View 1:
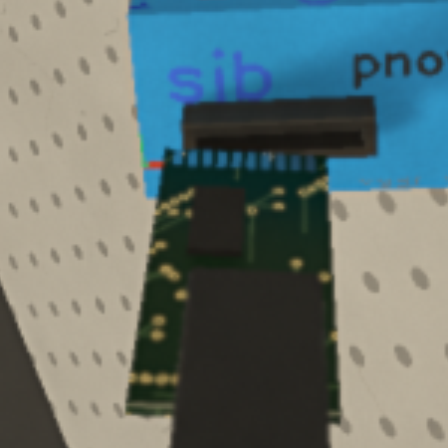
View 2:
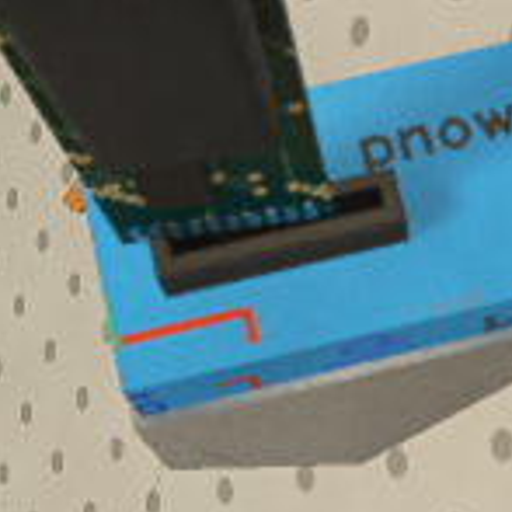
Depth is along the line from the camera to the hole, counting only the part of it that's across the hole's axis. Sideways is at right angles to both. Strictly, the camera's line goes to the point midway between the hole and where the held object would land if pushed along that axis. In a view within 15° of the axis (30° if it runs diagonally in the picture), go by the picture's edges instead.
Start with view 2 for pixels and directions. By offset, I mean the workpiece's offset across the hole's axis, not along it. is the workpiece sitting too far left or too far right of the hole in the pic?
too far left

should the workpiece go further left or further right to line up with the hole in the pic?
further right

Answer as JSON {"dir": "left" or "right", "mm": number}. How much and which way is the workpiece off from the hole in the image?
{"dir": "left", "mm": 4.7}

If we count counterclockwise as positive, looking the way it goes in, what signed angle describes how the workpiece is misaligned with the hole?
-6°

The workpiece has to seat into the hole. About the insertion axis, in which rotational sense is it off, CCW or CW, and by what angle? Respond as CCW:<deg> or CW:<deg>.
CW:6

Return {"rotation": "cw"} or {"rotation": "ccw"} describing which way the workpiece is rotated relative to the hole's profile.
{"rotation": "cw"}
